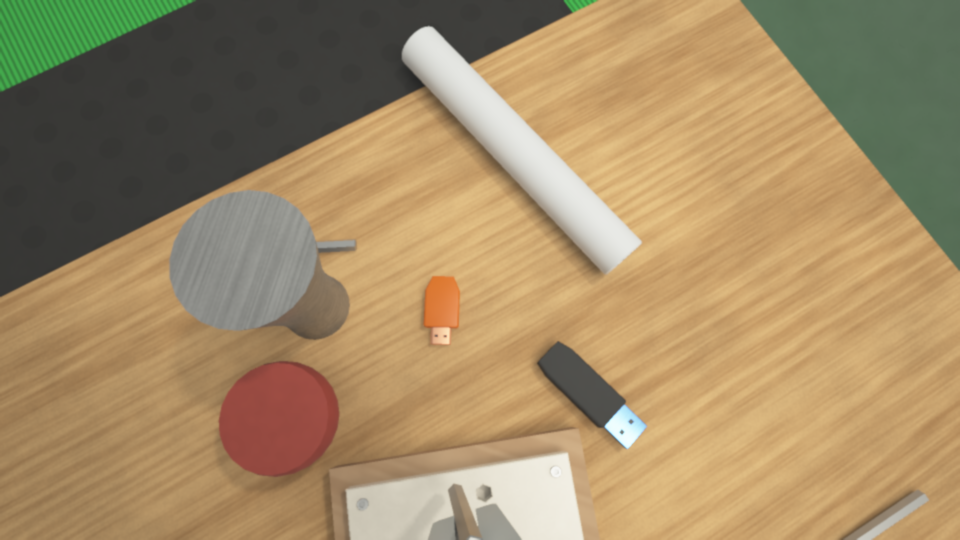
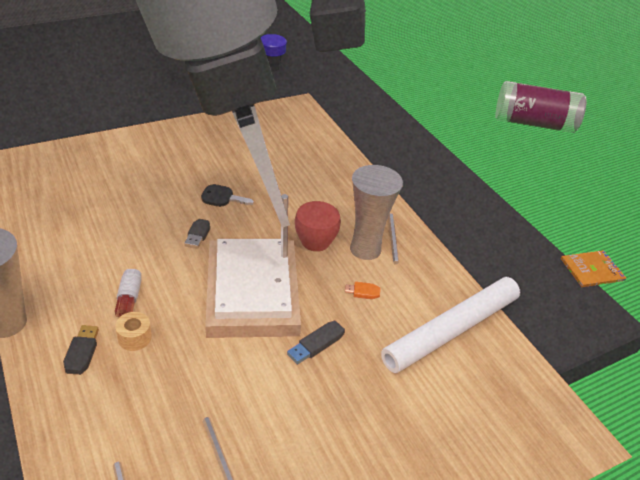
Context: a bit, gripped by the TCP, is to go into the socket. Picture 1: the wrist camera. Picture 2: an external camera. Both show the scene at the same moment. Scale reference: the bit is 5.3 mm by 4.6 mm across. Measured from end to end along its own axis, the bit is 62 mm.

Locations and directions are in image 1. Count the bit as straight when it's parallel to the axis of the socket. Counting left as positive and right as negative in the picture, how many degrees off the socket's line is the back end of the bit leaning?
-5°
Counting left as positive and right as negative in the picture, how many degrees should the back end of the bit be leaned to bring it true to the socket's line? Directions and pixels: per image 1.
5°
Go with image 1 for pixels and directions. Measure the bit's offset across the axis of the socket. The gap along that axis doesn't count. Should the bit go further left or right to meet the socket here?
right
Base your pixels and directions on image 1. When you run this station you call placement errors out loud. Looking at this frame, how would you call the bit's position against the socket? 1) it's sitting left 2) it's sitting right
1
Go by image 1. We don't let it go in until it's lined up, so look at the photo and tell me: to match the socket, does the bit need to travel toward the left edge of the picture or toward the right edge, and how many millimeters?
Toward the right edge, 9.5 mm
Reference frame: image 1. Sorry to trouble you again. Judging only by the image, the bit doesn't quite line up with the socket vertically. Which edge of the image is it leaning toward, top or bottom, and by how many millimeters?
Top, 3.0 mm
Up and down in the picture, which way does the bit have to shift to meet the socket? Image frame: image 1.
Down
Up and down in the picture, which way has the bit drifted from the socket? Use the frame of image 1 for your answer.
Up
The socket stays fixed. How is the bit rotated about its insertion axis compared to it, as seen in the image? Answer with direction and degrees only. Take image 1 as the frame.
counterclockwise 8 degrees
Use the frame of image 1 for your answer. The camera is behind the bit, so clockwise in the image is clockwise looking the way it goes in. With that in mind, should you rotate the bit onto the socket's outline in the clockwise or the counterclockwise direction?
Rotate it in the clockwise direction.
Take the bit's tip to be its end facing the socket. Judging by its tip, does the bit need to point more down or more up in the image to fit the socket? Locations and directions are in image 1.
down
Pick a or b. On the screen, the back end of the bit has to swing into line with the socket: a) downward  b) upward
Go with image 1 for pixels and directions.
b
